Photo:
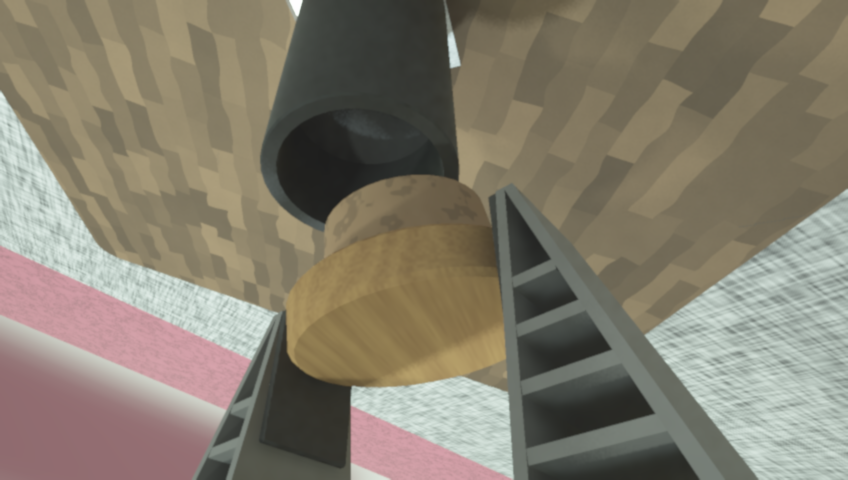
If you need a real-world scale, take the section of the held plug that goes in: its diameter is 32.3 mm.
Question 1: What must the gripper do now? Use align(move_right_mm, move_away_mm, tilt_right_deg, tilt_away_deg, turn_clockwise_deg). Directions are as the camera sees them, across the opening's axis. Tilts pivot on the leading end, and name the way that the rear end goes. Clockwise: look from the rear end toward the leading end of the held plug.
align(-9.1, -2.1, -9, -6, 0)
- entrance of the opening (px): (361, 177)
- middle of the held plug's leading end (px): (405, 227)
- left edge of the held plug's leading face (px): (324, 234)
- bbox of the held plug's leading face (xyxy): [324, 175, 484, 268]
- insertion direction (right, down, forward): [-0.02, -0.76, 0.64]
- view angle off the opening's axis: 44°
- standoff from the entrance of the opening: 10.9 mm
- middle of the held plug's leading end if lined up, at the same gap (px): (357, 217)
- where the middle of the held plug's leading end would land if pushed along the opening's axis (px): (406, 187)
